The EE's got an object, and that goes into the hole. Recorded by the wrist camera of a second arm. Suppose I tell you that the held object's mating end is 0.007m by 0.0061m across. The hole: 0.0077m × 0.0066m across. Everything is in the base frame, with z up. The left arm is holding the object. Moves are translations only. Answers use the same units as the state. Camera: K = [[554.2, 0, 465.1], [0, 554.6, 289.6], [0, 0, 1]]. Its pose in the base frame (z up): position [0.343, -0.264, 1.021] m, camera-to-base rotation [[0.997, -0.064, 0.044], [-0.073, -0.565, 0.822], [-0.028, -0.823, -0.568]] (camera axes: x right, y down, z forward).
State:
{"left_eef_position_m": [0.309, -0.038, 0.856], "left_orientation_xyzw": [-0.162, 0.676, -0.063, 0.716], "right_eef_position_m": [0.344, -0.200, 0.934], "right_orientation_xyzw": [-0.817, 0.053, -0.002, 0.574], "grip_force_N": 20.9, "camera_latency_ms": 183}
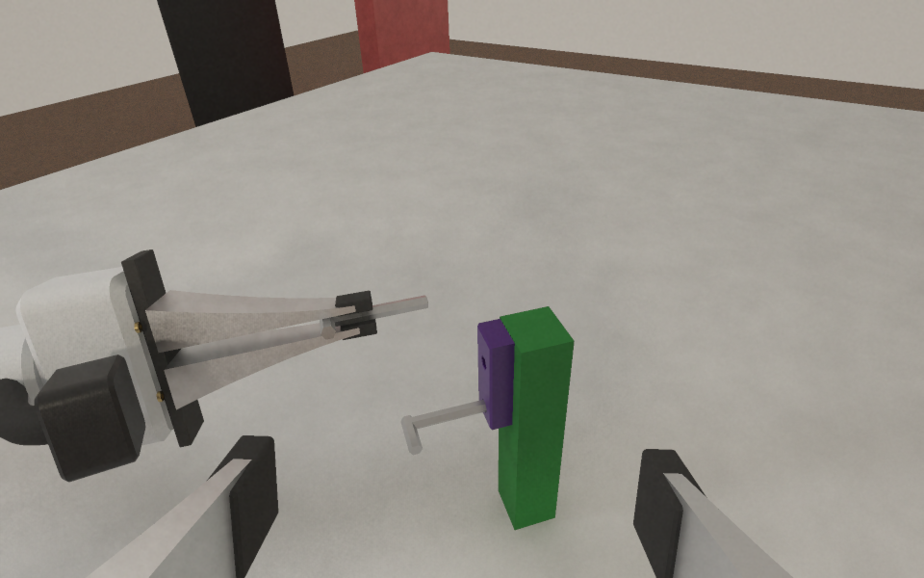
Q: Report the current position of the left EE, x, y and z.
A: [0.309, -0.038, 0.856]

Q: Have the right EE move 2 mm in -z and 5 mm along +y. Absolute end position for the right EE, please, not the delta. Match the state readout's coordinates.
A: [0.344, -0.195, 0.932]
